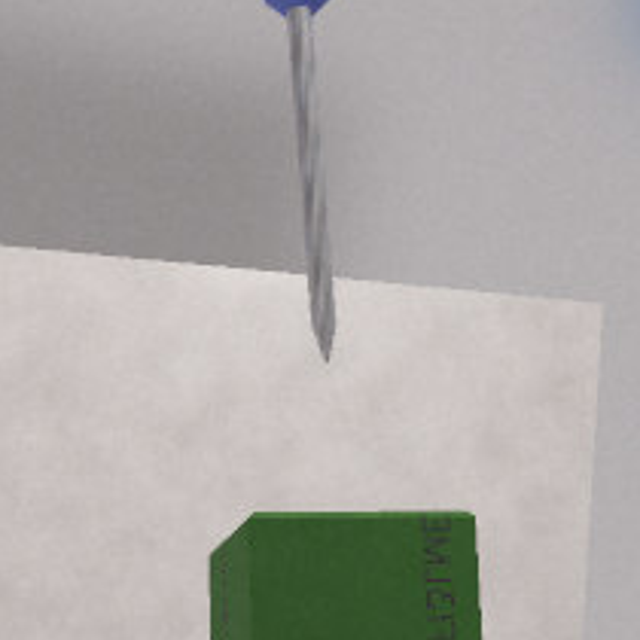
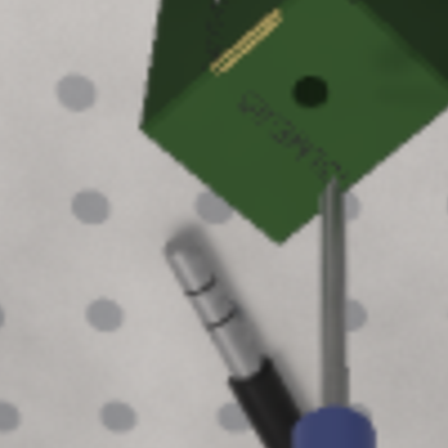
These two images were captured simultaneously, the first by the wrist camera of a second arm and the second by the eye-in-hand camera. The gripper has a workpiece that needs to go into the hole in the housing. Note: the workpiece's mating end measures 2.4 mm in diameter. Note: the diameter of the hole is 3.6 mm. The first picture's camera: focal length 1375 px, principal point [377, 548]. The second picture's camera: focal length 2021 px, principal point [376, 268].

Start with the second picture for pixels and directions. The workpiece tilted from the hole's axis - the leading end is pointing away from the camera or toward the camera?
toward
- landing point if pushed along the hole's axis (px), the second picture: [333, 95]
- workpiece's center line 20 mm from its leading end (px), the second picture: [333, 305]
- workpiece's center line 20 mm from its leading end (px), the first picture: [310, 163]
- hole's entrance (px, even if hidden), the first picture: [349, 527]
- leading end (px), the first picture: [326, 362]
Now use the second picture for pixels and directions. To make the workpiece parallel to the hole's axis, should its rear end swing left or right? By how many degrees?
left, 0.5°
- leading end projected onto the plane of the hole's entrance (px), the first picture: [333, 525]
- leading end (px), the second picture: [333, 177]
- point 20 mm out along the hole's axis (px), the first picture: [340, 323]
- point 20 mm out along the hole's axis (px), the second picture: [308, 199]
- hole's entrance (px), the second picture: [311, 93]
